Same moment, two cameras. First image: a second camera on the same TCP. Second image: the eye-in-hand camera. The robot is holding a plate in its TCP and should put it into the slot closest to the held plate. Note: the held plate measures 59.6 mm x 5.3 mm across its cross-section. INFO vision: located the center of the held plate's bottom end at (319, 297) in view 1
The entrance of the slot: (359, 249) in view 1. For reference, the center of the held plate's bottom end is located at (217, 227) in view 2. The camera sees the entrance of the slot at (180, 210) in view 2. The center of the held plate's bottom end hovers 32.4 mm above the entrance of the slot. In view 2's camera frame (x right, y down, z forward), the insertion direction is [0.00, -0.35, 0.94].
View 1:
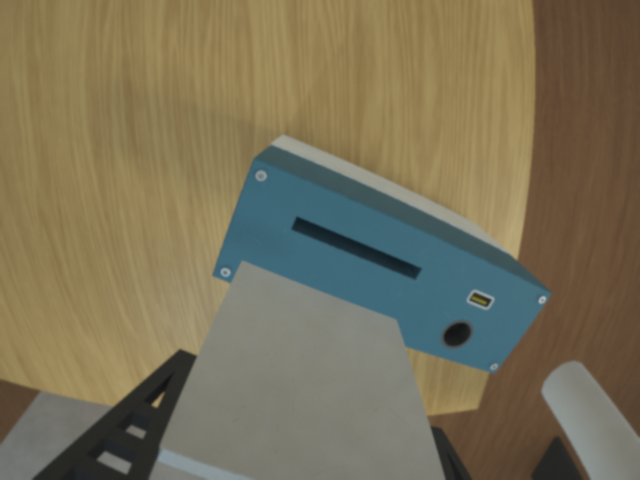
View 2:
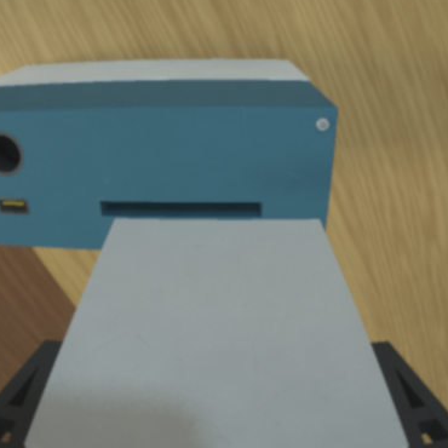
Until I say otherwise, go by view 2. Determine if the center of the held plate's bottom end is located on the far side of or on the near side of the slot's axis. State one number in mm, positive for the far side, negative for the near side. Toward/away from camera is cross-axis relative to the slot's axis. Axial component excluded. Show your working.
View 2: leading end at (217, 227), slot at (180, 210)
View 1: leading end at (319, 297), slot at (359, 249)
Let g be the gap along the axis, d the offset away from view 2's camera, and s the offset to the right in view 2
s ≈ 12.4 mm
In view 2 it looks 3.3 mm out along the axis: 0.47 g + 0.88 d - 0.07 s = 3.3
In view 1 it looks 12.8 mm out along the axis: 0.4 g - 0.65 d - 0.65 s = 12.8
Solving: g = 32.0 mm, d = -12.4 mm
=> -12.4
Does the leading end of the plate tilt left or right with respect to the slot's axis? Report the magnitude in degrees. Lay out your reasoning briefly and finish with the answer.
Leading end at (217, 227)
50 mm back along its center line: (216, 354)
If it were straight, that would be at (216, 354)
The difference has a component of 0.0 px left
At about 5.18 px/mm, that's 0.0 / 5.18 = 0.0 mm
Its back end leans asin(0.0 / 50) = 0° that way
=> 0°
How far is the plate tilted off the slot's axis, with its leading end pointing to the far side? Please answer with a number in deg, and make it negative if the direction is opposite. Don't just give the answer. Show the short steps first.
Leading end at (217, 227)
50 mm back along its center line: (216, 354)
If it were straight, that would be at (216, 354)
The difference has a component of 0.0 px to the far side
At about 3.47 px/mm, that's 0.0 / 3.47 = 0.0 mm
Its back end leans asin(0.0 / 50) = 0° that way
=> 0
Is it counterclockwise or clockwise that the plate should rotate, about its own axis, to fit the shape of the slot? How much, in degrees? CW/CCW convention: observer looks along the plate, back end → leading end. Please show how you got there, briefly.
Across its leading end, its midline runs from (116, 226) to (318, 226)
Matched to the slot, that would run from (116, 226) to (318, 226)
So it's rolled about 0°
=> 0°
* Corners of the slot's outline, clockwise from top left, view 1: (296, 216), (422, 268), (415, 280), (290, 229)
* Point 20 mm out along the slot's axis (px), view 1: (364, 270)
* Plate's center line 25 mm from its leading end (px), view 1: (319, 340)
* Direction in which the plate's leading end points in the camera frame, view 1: [0.00, -0.36, 0.93]
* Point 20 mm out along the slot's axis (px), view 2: (175, 238)
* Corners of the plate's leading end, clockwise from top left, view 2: (115, 218), (319, 218), (317, 234), (117, 233)
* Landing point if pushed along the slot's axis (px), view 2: (217, 182)
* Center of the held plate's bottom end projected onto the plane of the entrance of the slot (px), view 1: (319, 260)
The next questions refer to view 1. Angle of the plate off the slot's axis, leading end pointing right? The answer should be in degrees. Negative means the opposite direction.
0
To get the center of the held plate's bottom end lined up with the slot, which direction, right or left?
Right
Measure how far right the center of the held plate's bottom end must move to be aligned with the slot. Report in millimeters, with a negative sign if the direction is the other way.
17.4
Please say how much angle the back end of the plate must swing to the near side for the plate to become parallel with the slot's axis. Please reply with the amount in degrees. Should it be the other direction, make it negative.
0
